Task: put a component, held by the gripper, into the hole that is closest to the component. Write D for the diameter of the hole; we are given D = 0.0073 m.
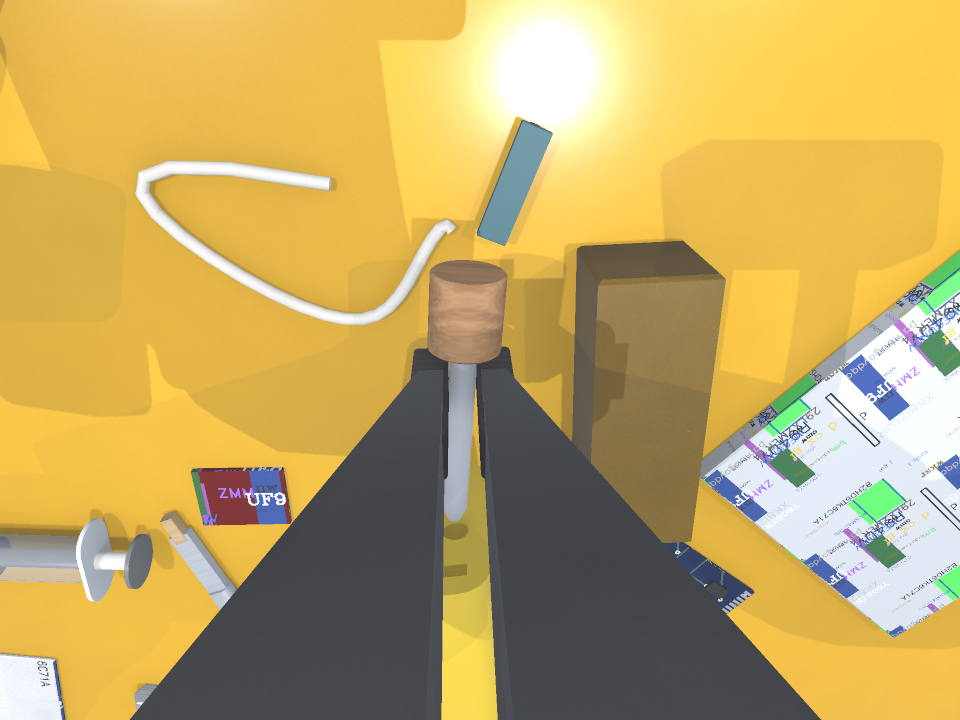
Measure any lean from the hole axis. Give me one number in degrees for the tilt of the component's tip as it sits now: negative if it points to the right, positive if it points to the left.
+9°

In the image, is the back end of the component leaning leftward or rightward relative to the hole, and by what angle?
Rightward, 9°

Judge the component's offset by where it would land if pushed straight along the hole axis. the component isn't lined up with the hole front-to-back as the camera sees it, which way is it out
back, away from the camera

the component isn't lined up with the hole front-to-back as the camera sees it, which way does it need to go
forward, toward the camera
